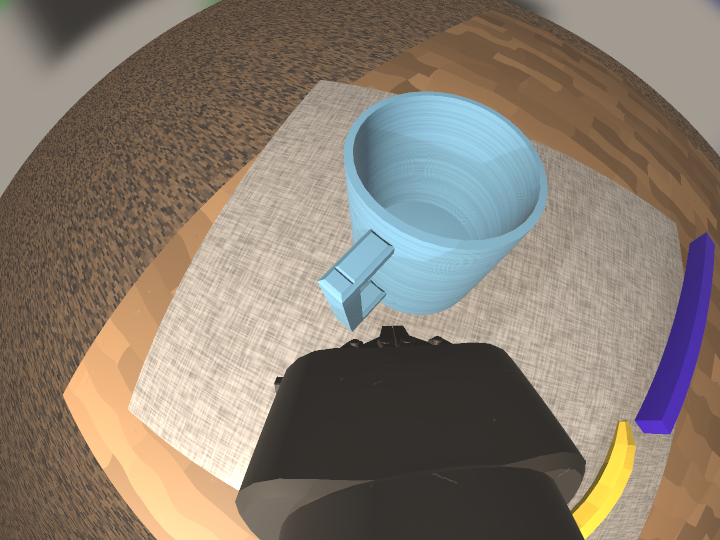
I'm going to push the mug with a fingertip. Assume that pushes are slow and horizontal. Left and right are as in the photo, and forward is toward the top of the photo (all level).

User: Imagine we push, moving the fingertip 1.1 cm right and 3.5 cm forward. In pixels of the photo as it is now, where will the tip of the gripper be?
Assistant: [408, 281]

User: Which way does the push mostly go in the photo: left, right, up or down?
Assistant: up

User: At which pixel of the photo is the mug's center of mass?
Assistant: [422, 229]

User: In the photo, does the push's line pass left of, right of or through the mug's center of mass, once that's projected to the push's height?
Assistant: Through it

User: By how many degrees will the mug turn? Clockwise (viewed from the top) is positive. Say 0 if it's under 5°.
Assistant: 0

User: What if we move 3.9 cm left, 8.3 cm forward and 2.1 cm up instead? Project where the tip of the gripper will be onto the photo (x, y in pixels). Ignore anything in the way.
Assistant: [324, 196]

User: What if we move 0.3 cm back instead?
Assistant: [392, 345]

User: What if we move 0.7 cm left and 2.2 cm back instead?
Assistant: [380, 378]
